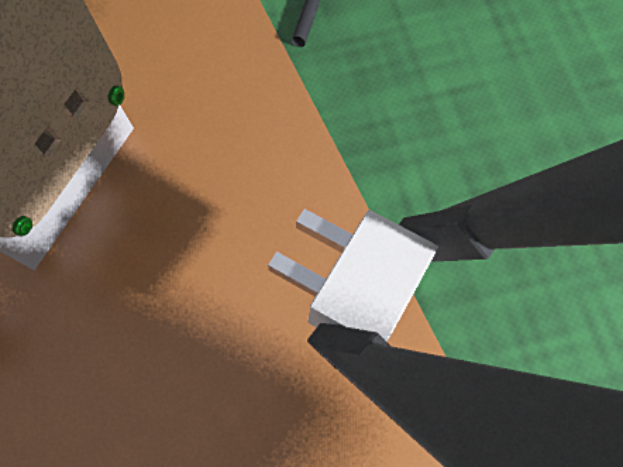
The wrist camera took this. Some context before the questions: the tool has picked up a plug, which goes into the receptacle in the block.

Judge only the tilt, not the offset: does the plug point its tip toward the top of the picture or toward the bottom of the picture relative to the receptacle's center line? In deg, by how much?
up, 2°

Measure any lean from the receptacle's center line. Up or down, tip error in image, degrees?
Up 2°

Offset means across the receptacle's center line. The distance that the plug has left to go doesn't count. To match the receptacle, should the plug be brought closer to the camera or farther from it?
Closer

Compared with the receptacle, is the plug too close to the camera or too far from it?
Too far

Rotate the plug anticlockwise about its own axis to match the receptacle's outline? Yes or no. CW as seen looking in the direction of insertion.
yes

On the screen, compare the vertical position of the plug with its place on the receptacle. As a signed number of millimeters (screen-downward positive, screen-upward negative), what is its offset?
+0.7 mm

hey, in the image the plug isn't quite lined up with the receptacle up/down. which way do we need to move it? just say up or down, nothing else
up

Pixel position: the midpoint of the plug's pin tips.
[286, 239]

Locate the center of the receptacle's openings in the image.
[61, 122]

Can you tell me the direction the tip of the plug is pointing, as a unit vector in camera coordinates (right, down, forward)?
[-0.86, -0.49, 0.15]

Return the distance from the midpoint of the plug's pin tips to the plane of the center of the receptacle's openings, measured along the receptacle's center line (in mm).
61.5 mm

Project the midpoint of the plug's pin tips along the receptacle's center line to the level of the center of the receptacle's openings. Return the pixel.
[66, 128]

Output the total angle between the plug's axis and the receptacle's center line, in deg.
2°
